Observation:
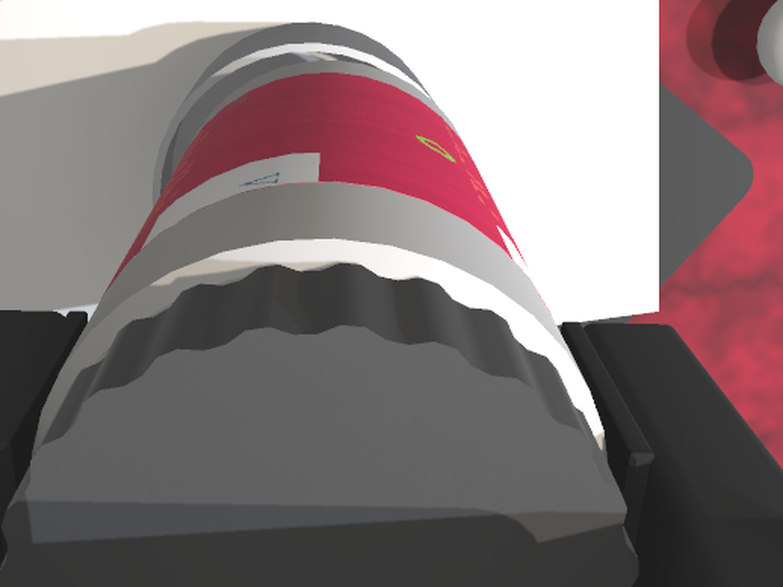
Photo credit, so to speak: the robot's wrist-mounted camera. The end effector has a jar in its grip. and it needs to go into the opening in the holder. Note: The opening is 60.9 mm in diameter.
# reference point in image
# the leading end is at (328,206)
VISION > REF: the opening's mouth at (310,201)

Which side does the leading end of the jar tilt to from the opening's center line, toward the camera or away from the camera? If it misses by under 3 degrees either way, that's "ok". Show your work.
If it were straight, the jar would be seen about 18° from end-on
It's seen about 20° from end-on
Its back end leans 20 - 18 = 2° away from the camera, so its leading end points toward the camera
Answer: ok

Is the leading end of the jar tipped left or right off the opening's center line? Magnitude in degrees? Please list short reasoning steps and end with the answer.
Leading end at (328,206)
50 mm back along its center line: (325,321)
If it were straight, that would be at (338,312)
The difference has a component of 13.2 px left
At about 6.77 px/mm, that's 13.2 / 6.77 = 1.9 mm
Its back end leans asin(1.9 / 50) = 2° that way, so its leading end points right
Answer: right, 2 degrees

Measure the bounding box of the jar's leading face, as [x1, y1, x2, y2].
[190, 69, 465, 329]

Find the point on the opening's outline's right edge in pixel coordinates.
(458,192)

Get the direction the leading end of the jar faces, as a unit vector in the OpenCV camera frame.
[-0.01, -0.37, 0.93]

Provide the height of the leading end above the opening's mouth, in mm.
2.7 mm

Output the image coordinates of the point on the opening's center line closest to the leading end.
(310,206)

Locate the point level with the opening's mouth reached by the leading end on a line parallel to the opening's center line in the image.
(328,202)
